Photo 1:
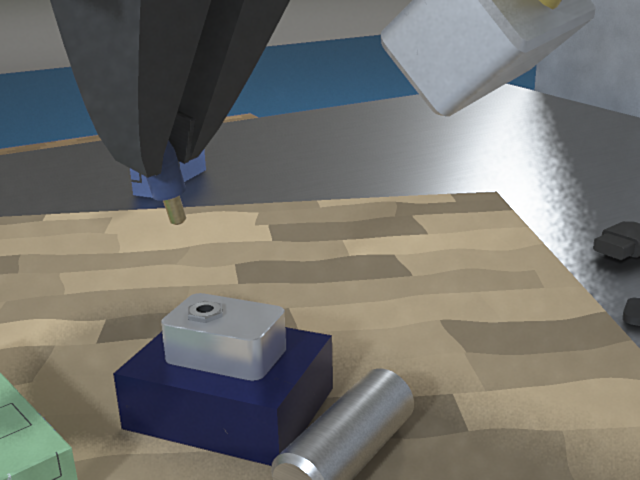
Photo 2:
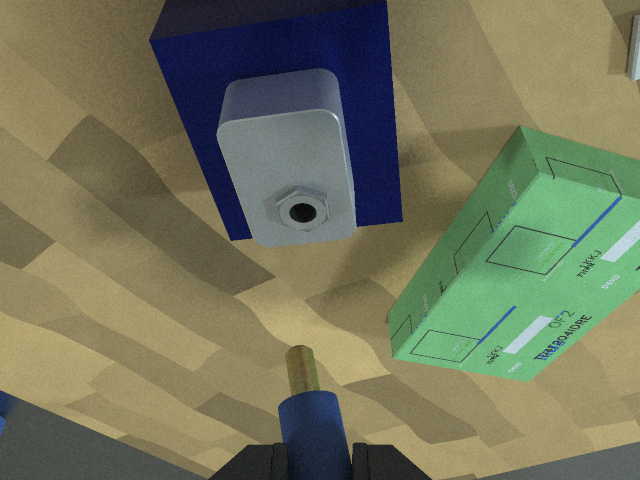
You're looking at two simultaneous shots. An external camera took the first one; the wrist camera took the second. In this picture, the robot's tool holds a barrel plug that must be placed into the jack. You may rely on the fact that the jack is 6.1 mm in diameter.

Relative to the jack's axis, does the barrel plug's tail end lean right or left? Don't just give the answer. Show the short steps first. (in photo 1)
Tip at (178, 222)
10 mm back along its center line: (170, 195)
If it were straight, that would be at (175, 193)
The difference has a component of 5.8 px left
At about 3.16 px/mm, that's 5.8 / 3.16 = 1.8 mm
Its tail end leans asin(1.8 / 10) = 10° that way, so its tip points right
Answer: Left
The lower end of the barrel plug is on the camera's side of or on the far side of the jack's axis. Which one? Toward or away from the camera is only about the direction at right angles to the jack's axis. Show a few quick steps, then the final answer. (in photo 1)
Photo 1: tip at (178, 222), jack at (204, 308)
Photo 2: tip at (298, 349), jack at (302, 213)
Let g be the gap along the axis, d the offset away from photo 1's camera, and s the offset to the right in photo 1
s ≈ -5.7 mm
In photo 1 it looks 29.0 mm out along the axis: 0.89 g + 0.46 d + 0.01 s = 29.0
In photo 2 it looks -0.1 mm across the axis (right is positive): -0.72 d - 0.7 s = -0.1
Solving: g = 29.7 mm, d = 5.7 mm
Answer: Far side
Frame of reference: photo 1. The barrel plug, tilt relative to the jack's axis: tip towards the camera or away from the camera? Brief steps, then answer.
If it were straight, the barrel plug would be seen about 69° from end-on
It's seen about 65° from end-on
Its tail end leans 69 - 65 = 4° towards the camera, so its tip points away from the camera
Answer: Away
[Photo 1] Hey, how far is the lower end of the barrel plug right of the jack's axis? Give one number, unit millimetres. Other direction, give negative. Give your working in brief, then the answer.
Tip at (178, 222), jack at (204, 308)
Gap along the axis ≈ 29.7 mm
Pushed straight in, it lands at (187, 302)
Its miss has a component of 17.1 px left
Scale that way ≈ 2.99 px/mm
Offset = 17.1 / 2.99 = 5.7 mm
Answer: -5.7
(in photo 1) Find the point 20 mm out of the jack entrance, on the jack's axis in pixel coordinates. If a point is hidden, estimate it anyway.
(199, 254)
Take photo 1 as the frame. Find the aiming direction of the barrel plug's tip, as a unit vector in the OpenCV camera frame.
[0.19, 0.85, 0.49]
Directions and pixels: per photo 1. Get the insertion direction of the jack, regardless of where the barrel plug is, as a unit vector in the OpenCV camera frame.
[0.02, 0.92, 0.39]
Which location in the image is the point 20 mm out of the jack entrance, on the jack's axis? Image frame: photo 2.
(300, 284)
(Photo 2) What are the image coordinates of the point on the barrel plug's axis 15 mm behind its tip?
(311, 425)
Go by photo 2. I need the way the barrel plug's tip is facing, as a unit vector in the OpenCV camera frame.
[-0.18, -0.77, 0.61]
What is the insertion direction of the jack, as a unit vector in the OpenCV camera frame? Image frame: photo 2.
[0.00, -0.73, 0.68]
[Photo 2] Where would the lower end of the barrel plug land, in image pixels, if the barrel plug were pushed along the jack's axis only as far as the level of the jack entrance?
(301, 238)
